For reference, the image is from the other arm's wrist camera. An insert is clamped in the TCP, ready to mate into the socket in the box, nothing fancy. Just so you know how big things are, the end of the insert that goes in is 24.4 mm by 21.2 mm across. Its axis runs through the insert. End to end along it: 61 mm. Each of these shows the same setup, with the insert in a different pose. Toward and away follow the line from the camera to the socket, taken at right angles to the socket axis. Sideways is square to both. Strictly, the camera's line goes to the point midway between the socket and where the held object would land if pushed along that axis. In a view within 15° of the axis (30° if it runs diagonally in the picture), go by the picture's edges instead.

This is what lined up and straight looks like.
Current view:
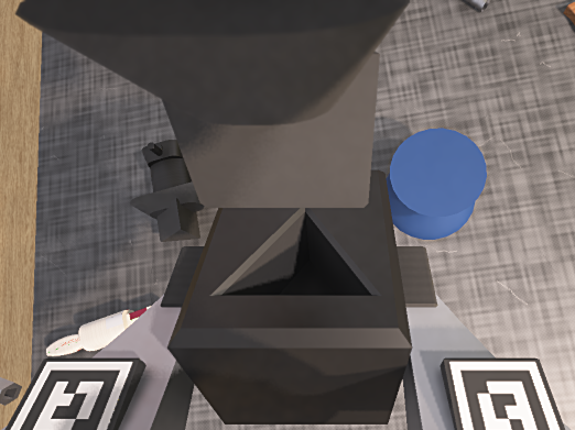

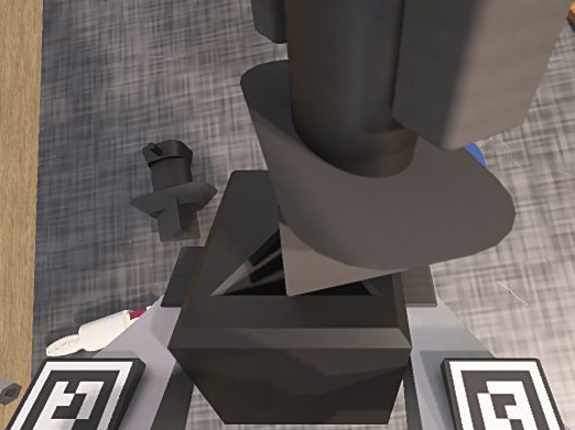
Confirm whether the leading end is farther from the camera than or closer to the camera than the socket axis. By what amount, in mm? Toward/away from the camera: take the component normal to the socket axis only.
0.8 mm closer
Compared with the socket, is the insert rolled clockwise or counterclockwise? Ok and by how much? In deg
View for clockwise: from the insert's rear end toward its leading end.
18° counterclockwise
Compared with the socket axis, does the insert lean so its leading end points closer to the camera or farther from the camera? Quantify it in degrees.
0°
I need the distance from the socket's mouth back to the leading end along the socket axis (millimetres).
0.8

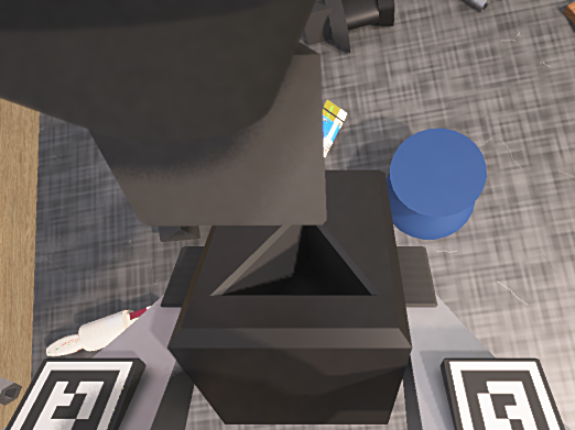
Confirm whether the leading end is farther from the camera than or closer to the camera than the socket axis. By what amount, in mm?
4.2 mm closer
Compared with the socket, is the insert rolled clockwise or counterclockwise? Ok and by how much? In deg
1° counterclockwise
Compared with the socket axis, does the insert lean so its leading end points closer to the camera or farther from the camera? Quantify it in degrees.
0°
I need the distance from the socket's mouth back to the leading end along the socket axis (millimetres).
20.2

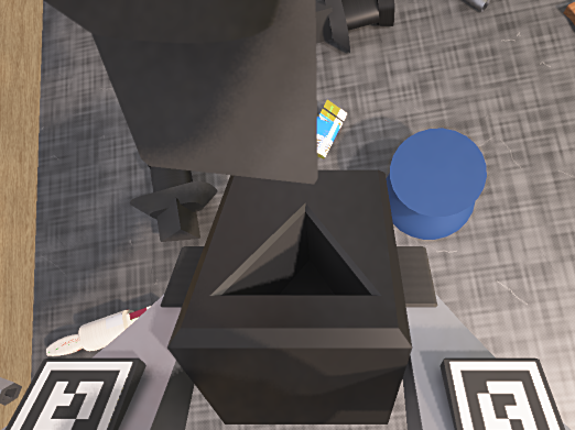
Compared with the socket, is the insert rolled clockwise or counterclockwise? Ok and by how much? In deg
9° clockwise
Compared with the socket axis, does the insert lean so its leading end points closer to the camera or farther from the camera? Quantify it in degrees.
3° closer
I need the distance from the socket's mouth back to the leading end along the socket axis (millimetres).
23.9

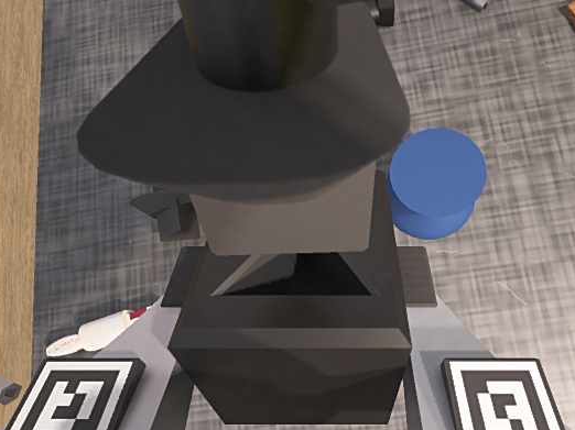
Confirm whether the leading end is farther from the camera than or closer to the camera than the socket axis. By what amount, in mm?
2.3 mm closer
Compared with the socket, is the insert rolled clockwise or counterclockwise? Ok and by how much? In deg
3° counterclockwise
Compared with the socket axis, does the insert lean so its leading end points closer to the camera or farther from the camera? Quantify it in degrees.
0°
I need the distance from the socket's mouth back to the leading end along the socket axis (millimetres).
11.3

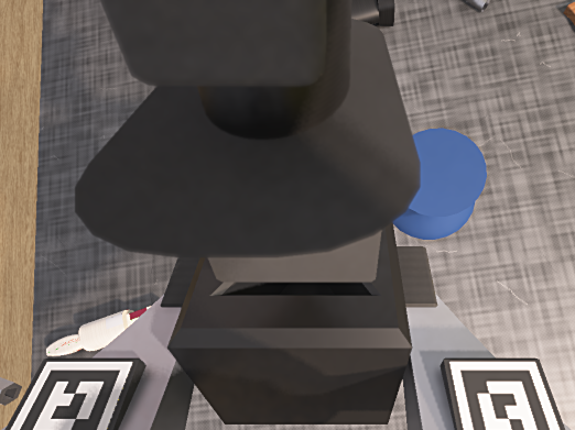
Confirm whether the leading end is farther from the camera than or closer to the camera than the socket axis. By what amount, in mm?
6.6 mm closer
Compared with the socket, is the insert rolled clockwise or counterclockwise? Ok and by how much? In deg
0°
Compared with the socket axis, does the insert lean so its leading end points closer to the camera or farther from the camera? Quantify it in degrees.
0°
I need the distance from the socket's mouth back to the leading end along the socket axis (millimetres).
9.0

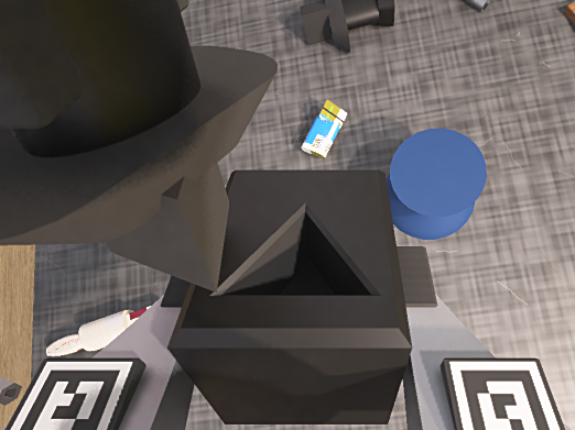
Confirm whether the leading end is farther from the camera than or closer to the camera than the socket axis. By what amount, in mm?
8.1 mm farther
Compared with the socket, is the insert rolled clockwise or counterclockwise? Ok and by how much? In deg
23° clockwise
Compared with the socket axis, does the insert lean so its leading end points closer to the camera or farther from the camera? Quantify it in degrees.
0°
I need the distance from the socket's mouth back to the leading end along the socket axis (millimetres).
2.9

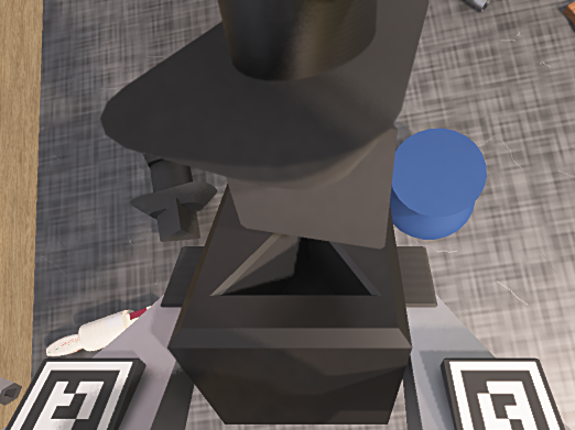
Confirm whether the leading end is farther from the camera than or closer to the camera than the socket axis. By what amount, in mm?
0.3 mm farther
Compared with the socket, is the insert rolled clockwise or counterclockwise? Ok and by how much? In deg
13° clockwise
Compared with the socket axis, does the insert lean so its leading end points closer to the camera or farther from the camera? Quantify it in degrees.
1° farther
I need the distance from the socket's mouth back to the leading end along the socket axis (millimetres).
11.5
